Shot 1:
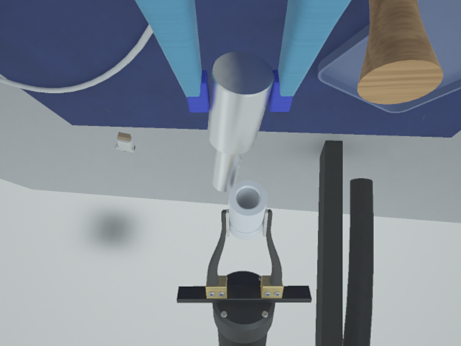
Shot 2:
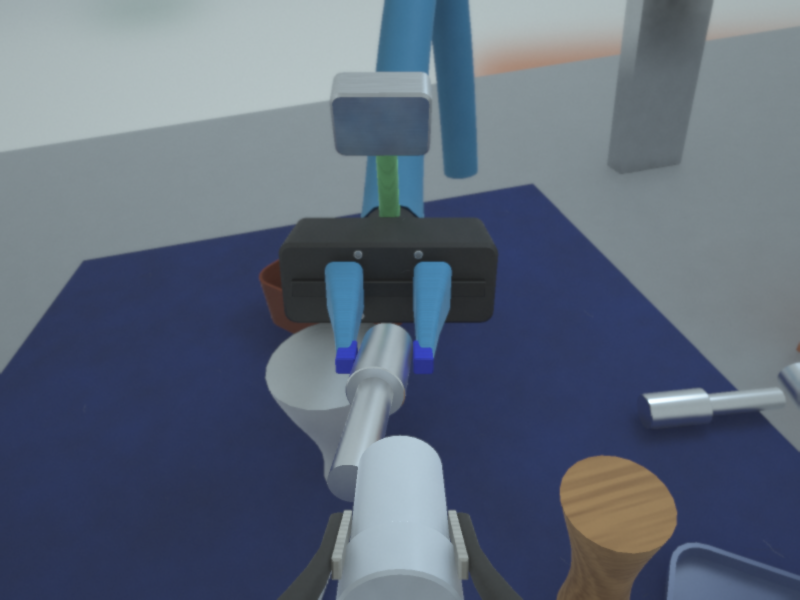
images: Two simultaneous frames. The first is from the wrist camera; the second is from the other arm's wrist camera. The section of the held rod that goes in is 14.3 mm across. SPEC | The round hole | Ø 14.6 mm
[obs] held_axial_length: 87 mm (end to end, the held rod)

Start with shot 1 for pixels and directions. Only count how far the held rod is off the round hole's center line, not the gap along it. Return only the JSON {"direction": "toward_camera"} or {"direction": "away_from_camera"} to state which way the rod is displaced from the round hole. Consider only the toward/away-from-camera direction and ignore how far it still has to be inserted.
{"direction": "away_from_camera"}
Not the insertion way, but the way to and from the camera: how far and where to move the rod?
8.5 mm closer to the camera
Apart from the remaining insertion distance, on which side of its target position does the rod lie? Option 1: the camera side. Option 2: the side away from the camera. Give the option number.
2
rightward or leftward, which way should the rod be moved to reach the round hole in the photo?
rightward
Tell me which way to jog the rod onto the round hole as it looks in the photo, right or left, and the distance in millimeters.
Right, 15.0 millimeters
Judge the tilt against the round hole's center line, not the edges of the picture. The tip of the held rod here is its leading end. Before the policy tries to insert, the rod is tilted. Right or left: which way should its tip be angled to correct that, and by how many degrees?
Right, 6 degrees
